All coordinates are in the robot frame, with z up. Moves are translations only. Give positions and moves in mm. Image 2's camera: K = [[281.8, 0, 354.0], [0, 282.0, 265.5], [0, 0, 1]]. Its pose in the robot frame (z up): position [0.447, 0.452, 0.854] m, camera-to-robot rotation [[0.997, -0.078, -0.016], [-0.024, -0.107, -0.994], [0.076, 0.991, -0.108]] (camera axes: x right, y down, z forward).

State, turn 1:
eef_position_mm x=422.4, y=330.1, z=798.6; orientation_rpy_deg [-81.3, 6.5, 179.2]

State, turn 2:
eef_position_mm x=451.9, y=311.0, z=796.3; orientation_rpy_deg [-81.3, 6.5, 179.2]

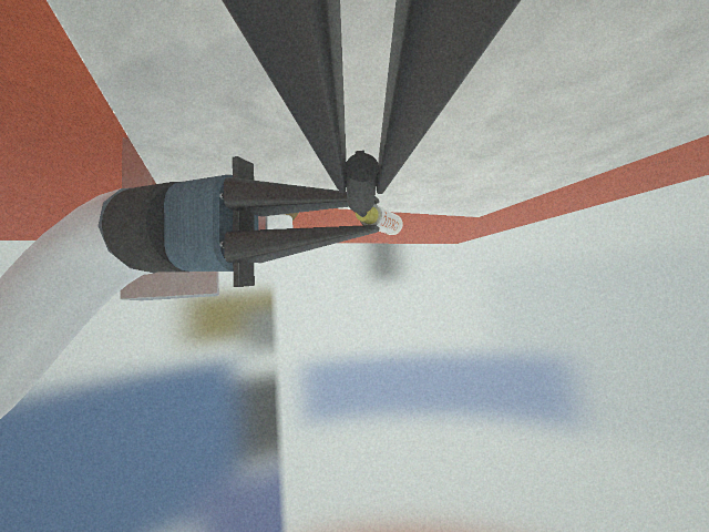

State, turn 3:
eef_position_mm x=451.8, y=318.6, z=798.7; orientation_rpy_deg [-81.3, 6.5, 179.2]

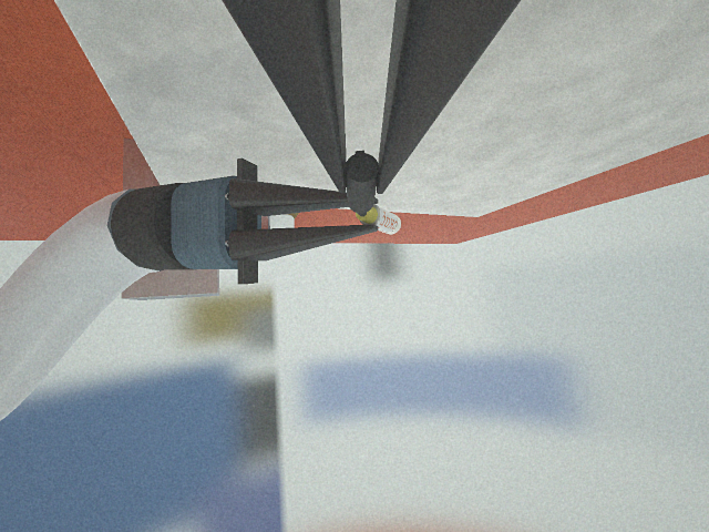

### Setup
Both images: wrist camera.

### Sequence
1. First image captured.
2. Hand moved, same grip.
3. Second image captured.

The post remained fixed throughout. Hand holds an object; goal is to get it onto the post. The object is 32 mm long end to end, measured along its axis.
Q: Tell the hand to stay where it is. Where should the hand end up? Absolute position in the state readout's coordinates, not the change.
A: x=451.8, y=318.6, z=798.7
